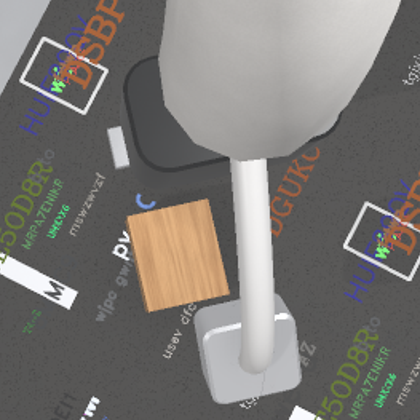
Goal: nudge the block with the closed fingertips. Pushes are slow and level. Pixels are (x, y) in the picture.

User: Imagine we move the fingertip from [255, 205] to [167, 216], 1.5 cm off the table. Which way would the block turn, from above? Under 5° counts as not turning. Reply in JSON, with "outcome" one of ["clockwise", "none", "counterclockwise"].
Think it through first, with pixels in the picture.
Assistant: In the picture, it goes mostly left.
The center of mass is at [175, 256].
The push's line passes above the center of mass.
Pushing left, above the center of mass, turns it counterclockwise.
Answer: {"outcome": "counterclockwise"}
